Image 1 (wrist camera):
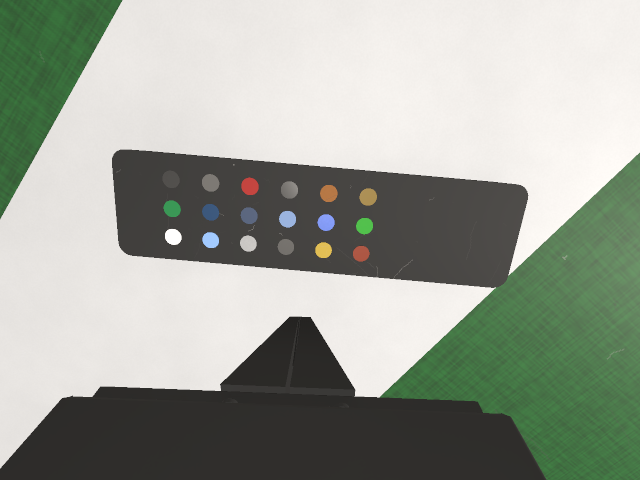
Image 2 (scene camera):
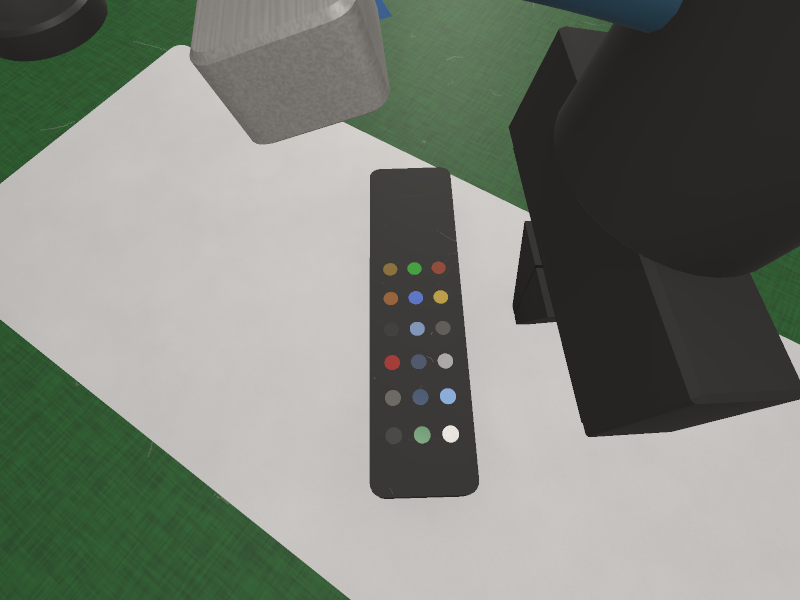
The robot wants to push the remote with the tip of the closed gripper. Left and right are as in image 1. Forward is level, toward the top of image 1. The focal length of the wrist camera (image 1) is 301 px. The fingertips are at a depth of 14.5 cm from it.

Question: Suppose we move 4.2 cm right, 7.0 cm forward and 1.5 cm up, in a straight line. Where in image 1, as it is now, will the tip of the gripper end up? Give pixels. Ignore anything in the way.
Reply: [406, 172]

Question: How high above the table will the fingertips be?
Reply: 2.5 cm

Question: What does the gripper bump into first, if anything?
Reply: The remote

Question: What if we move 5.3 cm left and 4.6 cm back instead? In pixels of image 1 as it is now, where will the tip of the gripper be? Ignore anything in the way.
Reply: [200, 399]
